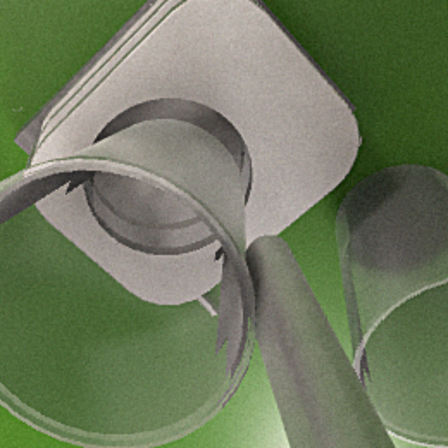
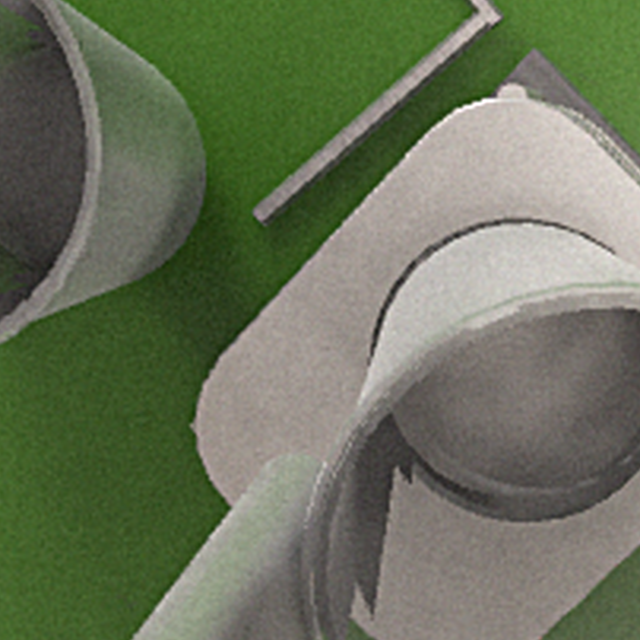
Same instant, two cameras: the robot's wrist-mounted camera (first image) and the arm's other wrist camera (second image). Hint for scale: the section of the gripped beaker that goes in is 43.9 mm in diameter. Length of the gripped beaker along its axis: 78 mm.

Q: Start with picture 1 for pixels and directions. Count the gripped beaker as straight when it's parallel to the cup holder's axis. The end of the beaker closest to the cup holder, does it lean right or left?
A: It leans right.

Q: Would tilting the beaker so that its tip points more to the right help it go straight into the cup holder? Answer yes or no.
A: no

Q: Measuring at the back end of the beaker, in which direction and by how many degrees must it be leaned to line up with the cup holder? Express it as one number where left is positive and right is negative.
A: -12°

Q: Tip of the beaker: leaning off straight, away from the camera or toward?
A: Away

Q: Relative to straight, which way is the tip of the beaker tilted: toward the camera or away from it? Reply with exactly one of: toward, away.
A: away

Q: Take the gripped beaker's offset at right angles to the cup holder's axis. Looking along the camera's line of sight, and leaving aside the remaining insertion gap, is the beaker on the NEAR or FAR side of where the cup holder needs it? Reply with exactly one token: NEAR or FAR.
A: FAR

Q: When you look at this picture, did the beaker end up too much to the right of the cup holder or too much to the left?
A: left

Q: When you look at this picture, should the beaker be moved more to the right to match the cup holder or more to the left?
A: right

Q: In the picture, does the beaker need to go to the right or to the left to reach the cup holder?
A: It needs to go to the right.
